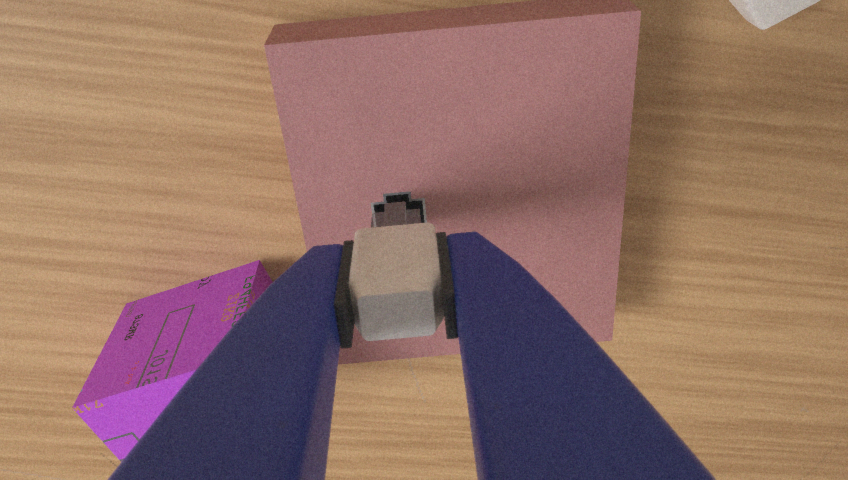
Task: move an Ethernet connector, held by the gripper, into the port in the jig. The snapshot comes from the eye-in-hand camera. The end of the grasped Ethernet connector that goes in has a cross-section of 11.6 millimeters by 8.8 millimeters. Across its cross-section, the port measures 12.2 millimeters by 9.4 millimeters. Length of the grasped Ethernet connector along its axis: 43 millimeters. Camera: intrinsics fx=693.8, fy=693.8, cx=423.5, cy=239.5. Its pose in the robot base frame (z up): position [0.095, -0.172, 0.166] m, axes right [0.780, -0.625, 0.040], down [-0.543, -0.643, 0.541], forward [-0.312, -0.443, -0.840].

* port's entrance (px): (399, 214)

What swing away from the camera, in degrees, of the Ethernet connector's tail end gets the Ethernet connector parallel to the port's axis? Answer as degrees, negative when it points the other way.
7
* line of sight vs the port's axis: 31°
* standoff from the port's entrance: 0.0049 m
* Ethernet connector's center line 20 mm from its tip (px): (397, 260)
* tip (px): (397, 222)

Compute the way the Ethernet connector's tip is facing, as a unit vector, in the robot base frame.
[-0.07, -0.10, -0.99]
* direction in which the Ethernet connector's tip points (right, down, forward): [-0.03, -0.43, 0.90]

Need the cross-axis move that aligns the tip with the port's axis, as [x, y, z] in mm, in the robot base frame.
[0.0, -0.9, 0.0]

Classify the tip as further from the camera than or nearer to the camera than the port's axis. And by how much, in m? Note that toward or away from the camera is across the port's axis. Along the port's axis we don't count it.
nearer, 0.0007 m

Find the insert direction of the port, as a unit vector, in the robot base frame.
[0.00, 0.00, -1.00]
